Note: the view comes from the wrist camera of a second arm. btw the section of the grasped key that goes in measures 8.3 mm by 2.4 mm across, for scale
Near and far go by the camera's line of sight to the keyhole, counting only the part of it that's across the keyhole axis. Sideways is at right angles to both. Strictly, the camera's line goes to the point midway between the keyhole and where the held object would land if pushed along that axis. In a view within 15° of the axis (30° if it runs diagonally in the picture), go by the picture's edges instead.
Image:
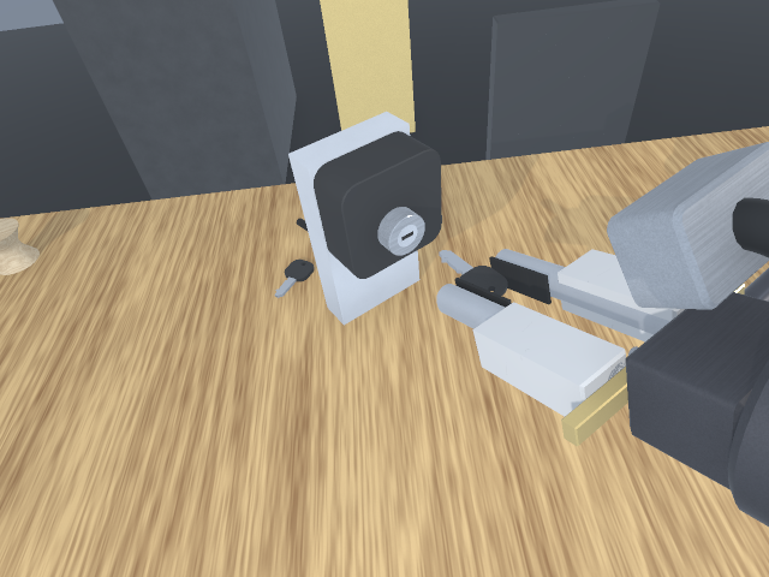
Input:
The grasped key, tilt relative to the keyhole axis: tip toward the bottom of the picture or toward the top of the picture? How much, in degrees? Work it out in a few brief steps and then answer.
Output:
Tip at (440, 252)
30 mm back along its center line: (480, 283)
If it were straight, that would be at (480, 282)
The difference has a component of 0.4 px toward the bottom of the picture
At about 2.04 px/mm, that's 0.4 / 2.04 = 0.2 mm
Its rear end leans asin(0.2 / 30) = 0° that way
Answer: 0°
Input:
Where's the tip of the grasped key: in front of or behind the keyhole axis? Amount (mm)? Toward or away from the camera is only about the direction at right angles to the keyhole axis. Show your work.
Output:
Tip at (440, 252), keyhole at (407, 235)
Gap along the axis ≈ 29.0 mm
Pushed straight in, it lands at (407, 227)
Its miss has a component of 5.4 px toward the viewer
Scale that way ≈ 1.13 px/mm
Offset = 5.4 / 1.13 = 4.8 mm
Answer: in front, 4.8 mm
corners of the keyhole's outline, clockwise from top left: (401, 237), (413, 230), (413, 234), (401, 241)
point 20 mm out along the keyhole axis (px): (430, 253)
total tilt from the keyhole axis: 2°
